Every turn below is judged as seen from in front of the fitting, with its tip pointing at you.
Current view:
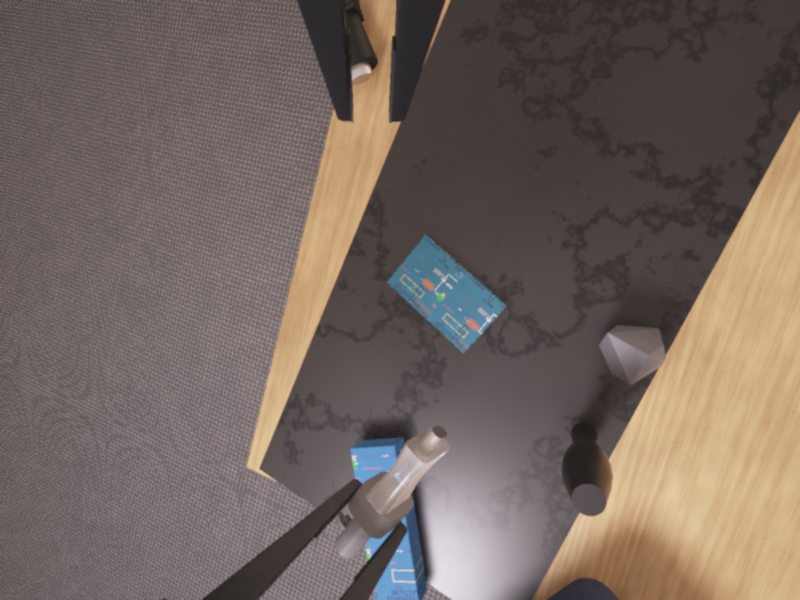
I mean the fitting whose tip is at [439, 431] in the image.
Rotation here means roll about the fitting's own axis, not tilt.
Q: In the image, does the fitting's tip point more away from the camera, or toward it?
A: toward
